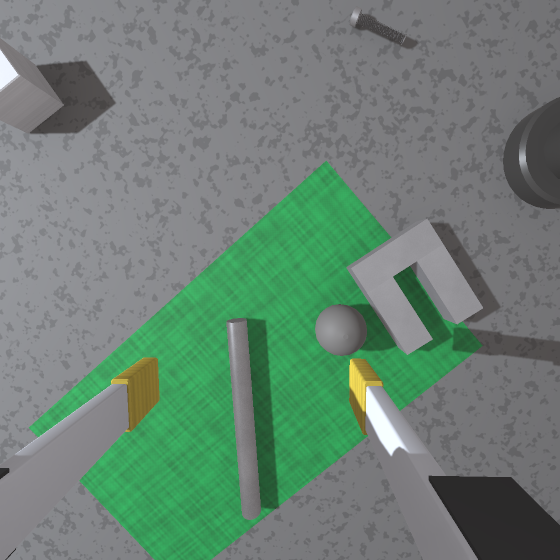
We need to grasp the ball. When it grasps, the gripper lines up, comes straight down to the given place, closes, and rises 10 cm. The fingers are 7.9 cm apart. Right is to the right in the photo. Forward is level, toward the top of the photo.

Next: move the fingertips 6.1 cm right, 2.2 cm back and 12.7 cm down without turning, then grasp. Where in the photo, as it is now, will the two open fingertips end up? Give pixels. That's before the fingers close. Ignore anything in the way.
(296, 341) and (388, 341)

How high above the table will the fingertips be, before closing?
2.5 cm

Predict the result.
It's held firmly, and lifts cleanly.
